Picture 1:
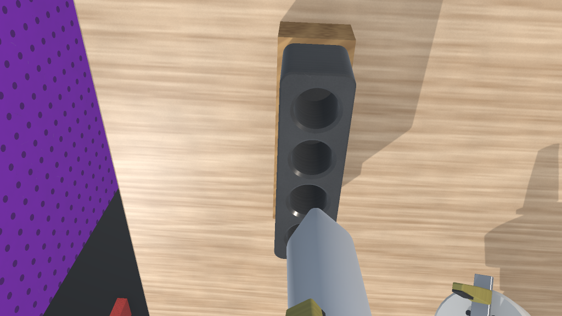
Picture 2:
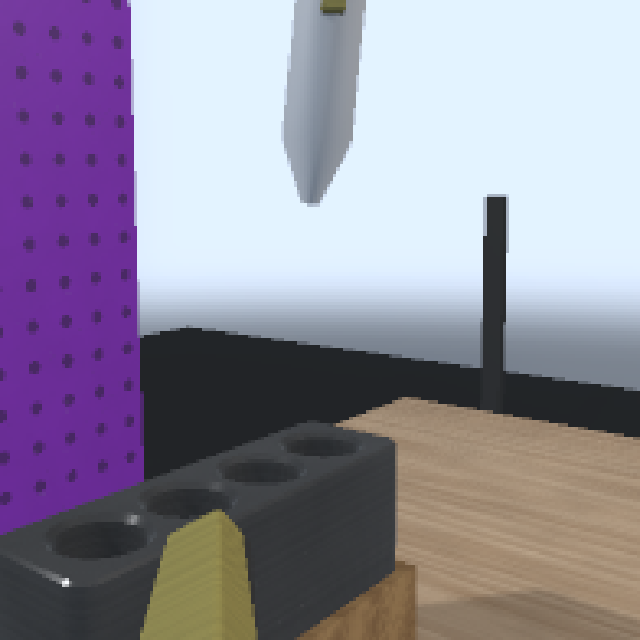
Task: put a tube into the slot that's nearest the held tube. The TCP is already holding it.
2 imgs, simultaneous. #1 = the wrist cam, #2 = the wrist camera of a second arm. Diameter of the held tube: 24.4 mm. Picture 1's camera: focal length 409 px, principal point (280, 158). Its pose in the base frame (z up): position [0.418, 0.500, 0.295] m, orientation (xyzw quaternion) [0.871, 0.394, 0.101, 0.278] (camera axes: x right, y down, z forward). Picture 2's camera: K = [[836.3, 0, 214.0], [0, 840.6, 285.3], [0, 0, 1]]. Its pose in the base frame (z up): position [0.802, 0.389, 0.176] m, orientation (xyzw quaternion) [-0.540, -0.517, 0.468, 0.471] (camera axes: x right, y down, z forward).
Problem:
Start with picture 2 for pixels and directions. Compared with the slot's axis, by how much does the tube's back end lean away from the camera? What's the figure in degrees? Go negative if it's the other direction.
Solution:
4
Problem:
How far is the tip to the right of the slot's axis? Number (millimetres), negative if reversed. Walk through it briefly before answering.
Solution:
Tip at (310, 204), slot at (321, 443)
Gap along the axis ≈ 86.2 mm
Pushed straight in, it lands at (311, 443)
Its miss has a component of 9.9 px to the left
Scale that way ≈ 2.77 px/mm
Offset = 9.9 / 2.77 = 3.6 mm
=> -3.6
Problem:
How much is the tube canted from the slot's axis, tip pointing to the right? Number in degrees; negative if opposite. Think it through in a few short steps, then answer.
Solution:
Tip at (310, 204)
50 mm back along its center line: (324, 59)
If it were straight, that would be at (309, 57)
The difference has a component of 15.0 px to the right
At about 2.91 px/mm, that's 15.0 / 2.91 = 5.2 mm
Its back end leans asin(5.2 / 50) = 6° that way, so its tip points to the left
=> -6
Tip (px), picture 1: (315, 213)
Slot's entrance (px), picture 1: (316, 110)
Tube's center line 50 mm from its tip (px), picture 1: (328, 310)
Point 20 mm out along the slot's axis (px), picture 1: (317, 128)
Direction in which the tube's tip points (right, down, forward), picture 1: [0.00, -0.46, 0.89]
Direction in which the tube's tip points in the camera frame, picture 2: [-0.09, 0.99, 0.06]
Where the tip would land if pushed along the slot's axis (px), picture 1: (311, 113)
